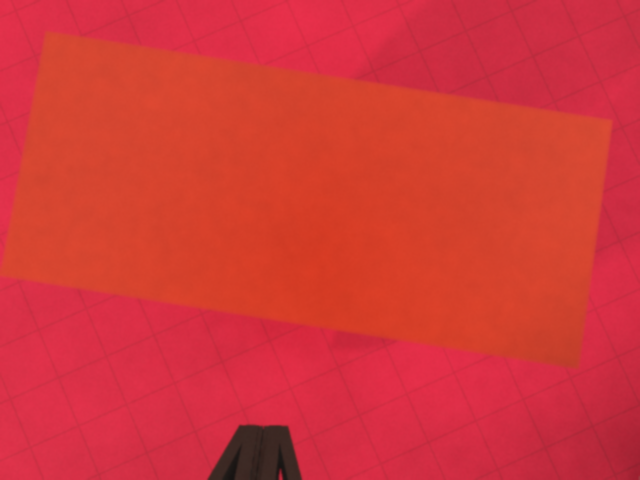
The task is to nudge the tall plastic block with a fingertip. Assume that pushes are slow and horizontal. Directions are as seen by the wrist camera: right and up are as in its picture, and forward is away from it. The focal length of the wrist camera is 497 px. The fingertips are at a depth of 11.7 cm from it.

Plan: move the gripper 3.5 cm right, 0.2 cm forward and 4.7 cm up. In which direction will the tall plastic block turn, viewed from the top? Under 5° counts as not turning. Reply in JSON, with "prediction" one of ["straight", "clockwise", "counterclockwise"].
{"prediction": "counterclockwise"}

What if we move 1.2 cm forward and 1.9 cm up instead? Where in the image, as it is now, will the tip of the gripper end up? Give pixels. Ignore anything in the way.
[269, 345]

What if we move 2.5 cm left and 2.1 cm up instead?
[157, 347]

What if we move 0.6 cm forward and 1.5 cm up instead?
[267, 365]
